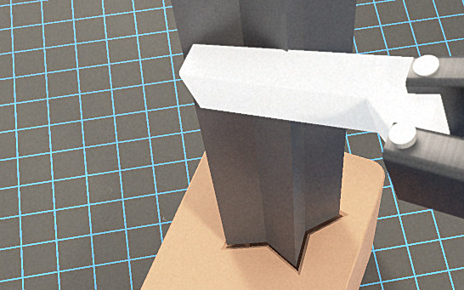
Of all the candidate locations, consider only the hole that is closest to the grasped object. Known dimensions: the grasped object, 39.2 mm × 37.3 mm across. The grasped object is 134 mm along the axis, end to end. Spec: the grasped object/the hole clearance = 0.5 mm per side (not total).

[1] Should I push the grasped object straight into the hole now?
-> Yes. It's lined up and straight, so push it straight in.
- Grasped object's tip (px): (278, 213)
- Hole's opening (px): (279, 213)
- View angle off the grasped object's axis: 27°
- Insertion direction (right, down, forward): [-0.02, 0.40, 0.92]
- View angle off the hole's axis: 27°
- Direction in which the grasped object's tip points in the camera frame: [-0.02, 0.40, 0.92]
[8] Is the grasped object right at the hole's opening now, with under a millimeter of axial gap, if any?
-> Yes
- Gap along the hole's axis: 0 mm
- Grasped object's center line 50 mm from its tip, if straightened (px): (272, 132)
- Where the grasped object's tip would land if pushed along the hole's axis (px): (278, 213)
